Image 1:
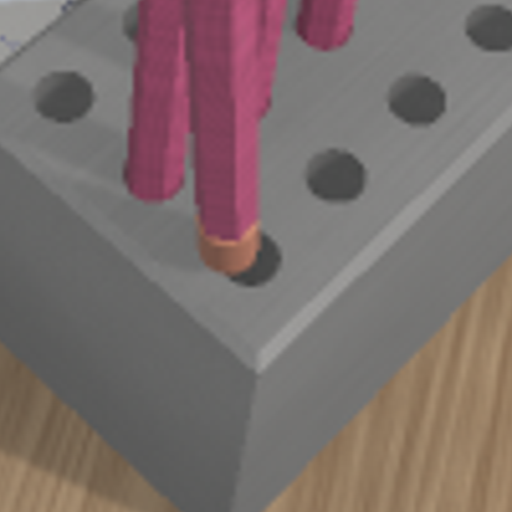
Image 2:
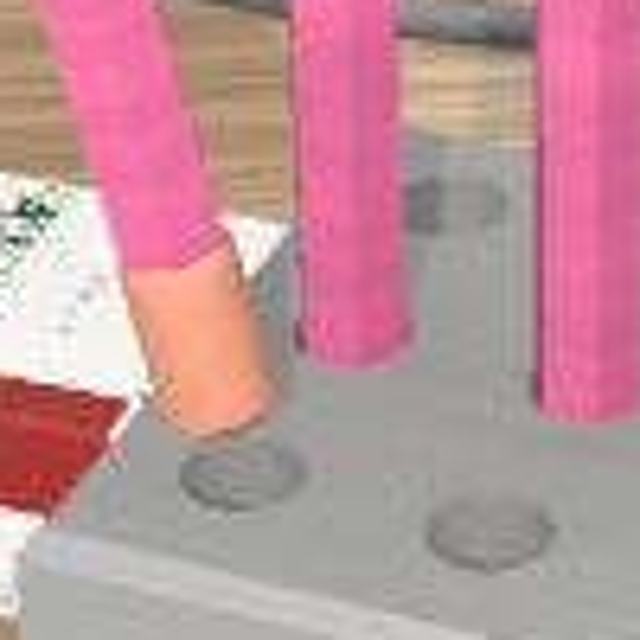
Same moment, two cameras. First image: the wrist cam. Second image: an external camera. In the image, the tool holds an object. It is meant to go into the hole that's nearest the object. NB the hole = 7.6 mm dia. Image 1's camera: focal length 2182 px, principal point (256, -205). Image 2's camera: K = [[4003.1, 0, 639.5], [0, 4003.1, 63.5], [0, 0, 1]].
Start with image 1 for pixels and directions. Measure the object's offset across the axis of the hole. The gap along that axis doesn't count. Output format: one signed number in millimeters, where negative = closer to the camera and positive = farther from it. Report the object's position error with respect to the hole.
-0.7
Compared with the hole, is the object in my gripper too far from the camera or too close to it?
It's too close to the camera.
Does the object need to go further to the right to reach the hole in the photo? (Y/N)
Y
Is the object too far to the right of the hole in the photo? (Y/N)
N
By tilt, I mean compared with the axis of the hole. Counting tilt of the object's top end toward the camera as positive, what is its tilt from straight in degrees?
11°
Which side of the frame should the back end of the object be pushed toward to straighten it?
Right
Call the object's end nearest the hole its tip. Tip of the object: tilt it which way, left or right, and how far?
3° to the left
